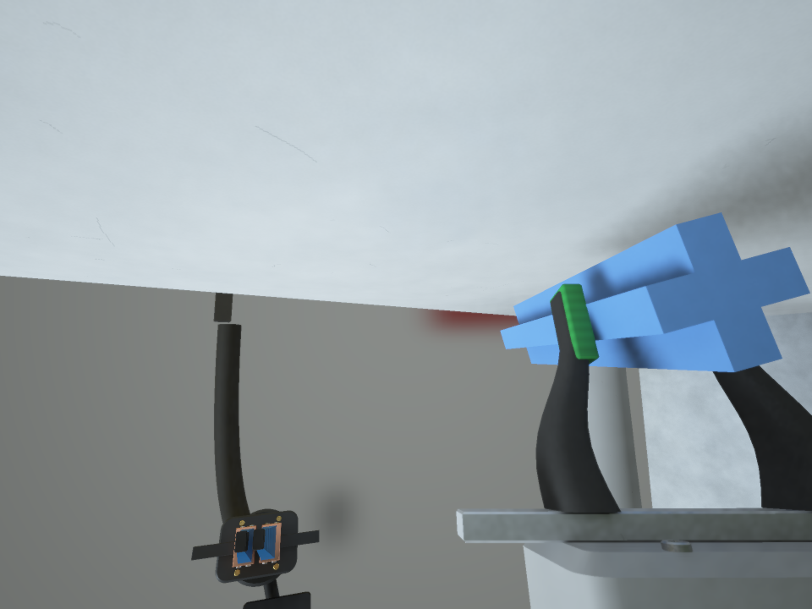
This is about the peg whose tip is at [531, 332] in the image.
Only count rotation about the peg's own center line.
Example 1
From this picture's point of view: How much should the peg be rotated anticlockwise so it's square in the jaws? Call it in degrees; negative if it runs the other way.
-15
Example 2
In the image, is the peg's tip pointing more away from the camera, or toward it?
away
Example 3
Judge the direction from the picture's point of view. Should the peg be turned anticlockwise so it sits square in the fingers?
no
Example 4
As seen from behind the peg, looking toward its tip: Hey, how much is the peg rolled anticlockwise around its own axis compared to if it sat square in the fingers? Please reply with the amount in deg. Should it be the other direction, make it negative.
+15
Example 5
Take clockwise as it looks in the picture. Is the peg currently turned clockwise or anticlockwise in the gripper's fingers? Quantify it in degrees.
anticlockwise, 15°
